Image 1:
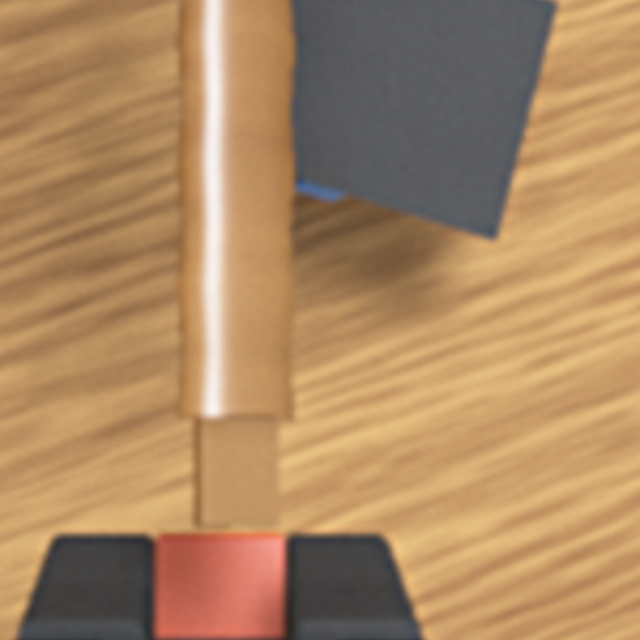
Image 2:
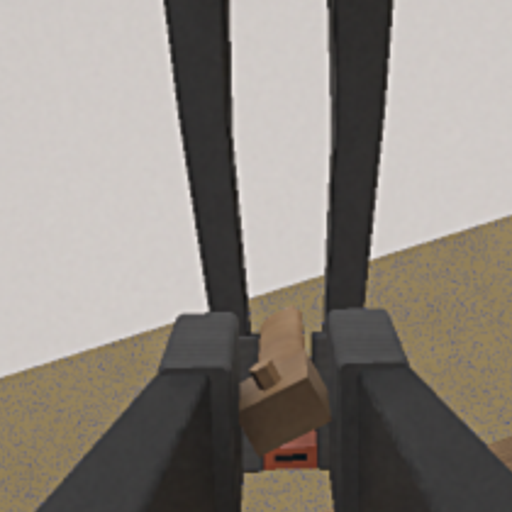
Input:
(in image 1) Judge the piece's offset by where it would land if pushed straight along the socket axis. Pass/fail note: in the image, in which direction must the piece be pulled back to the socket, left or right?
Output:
Left
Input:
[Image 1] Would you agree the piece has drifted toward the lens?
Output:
Yes
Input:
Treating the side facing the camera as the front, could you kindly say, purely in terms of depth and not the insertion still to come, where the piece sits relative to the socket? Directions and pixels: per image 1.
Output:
In front of it
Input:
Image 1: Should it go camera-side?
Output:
No.
